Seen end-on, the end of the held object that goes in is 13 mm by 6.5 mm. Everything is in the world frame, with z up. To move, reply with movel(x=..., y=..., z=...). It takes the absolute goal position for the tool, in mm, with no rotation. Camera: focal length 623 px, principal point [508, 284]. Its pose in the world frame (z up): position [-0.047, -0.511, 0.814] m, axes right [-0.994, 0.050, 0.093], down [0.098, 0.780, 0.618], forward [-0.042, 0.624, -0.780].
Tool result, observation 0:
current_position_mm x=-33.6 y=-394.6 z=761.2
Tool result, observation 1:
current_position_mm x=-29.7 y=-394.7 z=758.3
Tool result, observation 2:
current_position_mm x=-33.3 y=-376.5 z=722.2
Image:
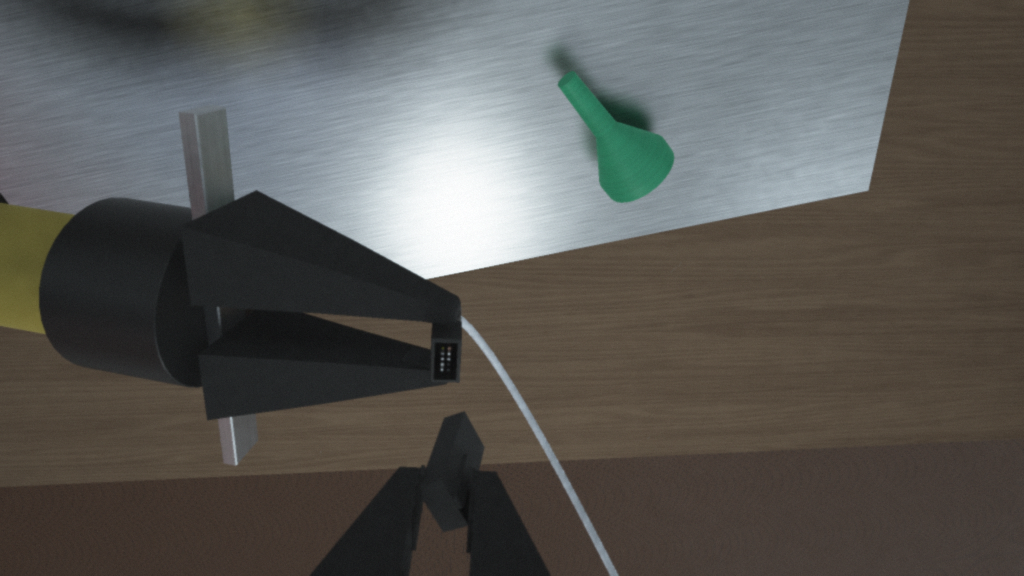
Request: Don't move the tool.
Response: movel(x=-33.3, y=-376.5, z=722.2)

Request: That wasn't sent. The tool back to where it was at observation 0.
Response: movel(x=-33.6, y=-394.6, z=761.2)

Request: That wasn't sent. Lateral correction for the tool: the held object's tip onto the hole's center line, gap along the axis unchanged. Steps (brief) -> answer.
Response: Now at x=-33.3 y=-376.5 z=722.2
Move by x=5.0 y=-6.0 z=-1.4
x: -33.3 + 5.0 = -28.3
y: -376.5 - 6.0 = -382.5
z: 722.2 - 1.4 = 720.8
Answer: movel(x=-28.3, y=-382.5, z=720.8)
